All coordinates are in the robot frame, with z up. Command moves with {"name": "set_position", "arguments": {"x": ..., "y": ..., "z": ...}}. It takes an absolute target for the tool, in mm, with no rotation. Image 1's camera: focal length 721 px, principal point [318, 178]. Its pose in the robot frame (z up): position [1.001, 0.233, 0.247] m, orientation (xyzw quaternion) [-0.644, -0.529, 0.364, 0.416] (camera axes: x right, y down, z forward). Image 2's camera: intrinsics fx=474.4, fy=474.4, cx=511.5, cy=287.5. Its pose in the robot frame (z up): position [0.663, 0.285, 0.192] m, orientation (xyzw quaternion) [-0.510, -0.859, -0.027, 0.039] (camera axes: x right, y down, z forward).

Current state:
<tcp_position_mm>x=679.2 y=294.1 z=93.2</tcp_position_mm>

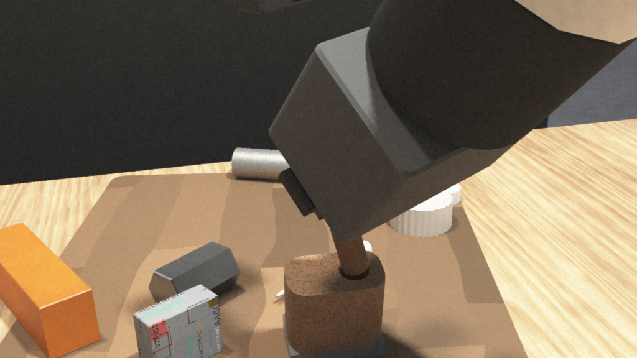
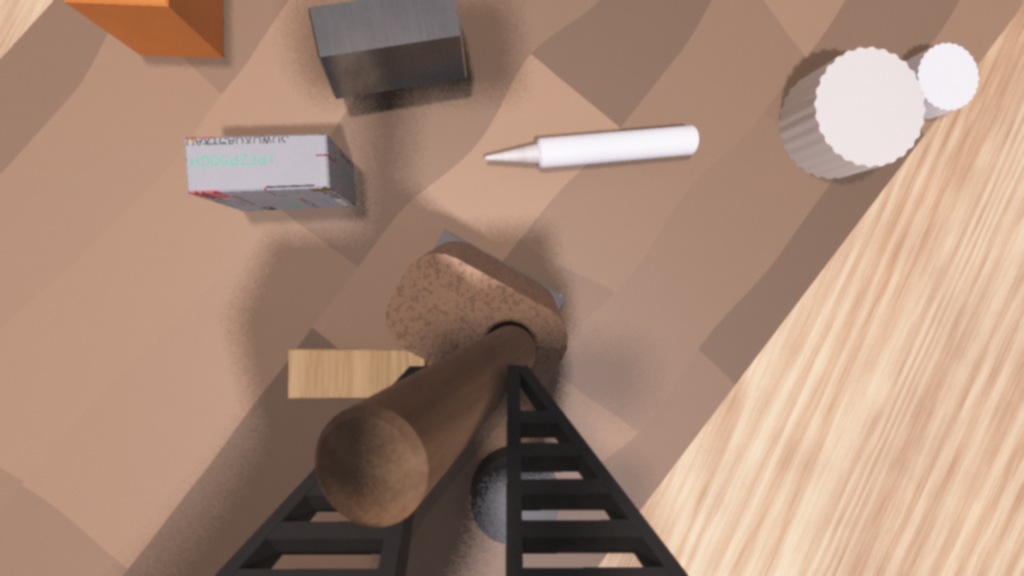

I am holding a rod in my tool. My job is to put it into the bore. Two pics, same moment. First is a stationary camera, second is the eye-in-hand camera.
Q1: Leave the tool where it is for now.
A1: {"name": "set_position", "arguments": {"x": 679.2, "y": 294.1, "z": 93.2}}
